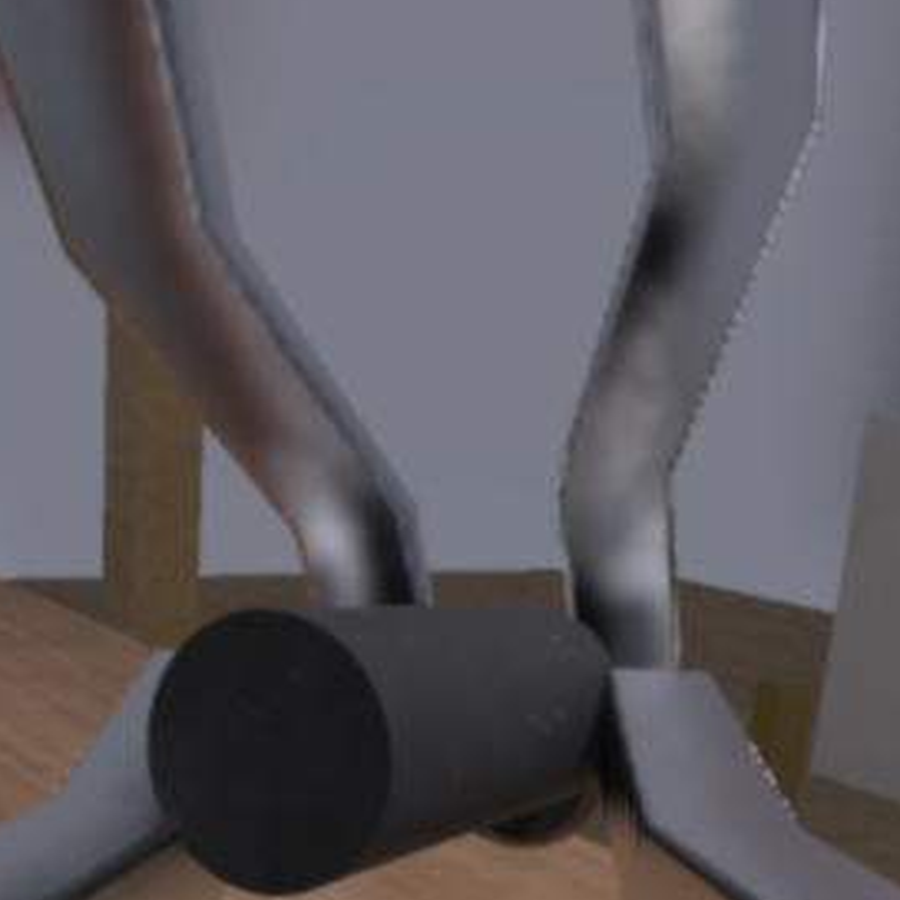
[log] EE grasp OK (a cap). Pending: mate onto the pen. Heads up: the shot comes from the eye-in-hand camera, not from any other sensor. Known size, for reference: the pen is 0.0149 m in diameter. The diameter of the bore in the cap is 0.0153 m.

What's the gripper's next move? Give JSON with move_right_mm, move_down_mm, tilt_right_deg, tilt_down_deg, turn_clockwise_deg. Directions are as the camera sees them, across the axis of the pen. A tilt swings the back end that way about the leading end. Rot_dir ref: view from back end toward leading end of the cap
{"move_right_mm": -0.7, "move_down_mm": 8.6, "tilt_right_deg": 21, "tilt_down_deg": 1, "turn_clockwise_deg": 0}

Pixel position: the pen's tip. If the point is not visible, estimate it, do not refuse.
[520, 788]

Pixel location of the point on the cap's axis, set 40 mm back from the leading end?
[305, 746]

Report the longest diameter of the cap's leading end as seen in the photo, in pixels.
202 px

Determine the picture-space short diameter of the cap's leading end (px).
184 px

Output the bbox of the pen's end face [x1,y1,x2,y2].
[497, 766, 542, 811]

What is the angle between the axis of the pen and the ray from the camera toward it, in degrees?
9°

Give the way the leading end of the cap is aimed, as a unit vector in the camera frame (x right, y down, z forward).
[0.42, -0.13, 0.90]

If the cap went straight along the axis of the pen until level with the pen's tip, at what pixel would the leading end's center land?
[528, 701]
